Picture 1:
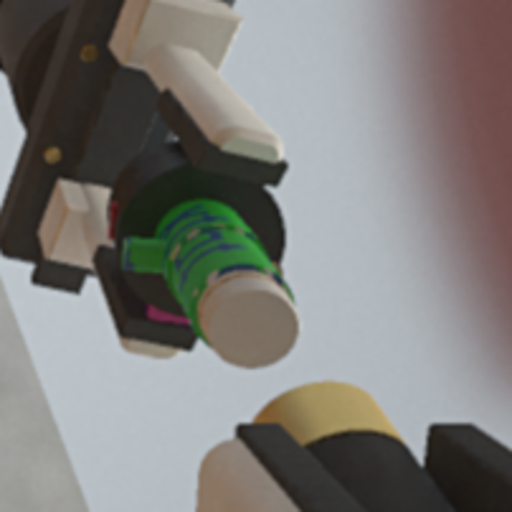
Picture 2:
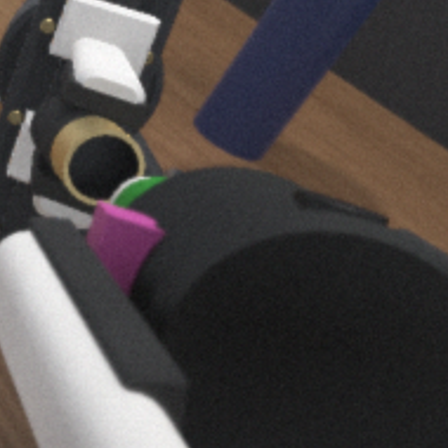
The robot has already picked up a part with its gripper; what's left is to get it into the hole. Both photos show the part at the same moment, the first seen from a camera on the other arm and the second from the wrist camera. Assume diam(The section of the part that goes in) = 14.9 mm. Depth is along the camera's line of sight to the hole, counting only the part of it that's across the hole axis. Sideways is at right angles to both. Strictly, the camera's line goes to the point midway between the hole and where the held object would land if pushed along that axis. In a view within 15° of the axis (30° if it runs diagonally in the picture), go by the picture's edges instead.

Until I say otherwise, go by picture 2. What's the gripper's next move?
Tilt the part's tail end 10 deg right and 11 deg down in the image, pivoting on its tip. Then push it straight in.
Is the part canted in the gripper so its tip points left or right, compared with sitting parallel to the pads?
Right
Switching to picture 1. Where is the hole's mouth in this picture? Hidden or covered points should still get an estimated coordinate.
[312, 432]
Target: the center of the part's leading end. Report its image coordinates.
[253, 329]
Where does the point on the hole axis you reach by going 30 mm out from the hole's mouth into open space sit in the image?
[238, 306]
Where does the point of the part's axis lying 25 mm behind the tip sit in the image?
[221, 276]
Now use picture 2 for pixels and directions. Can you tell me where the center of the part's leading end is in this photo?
[147, 212]
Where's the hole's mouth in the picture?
[103, 167]
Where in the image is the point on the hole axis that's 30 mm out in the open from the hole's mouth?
[162, 229]
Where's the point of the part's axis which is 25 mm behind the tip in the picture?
[185, 249]
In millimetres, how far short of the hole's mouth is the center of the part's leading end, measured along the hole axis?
23.3 mm
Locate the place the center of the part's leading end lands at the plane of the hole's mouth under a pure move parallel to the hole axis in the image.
[104, 167]
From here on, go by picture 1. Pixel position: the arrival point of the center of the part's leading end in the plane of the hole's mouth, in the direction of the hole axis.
[314, 432]
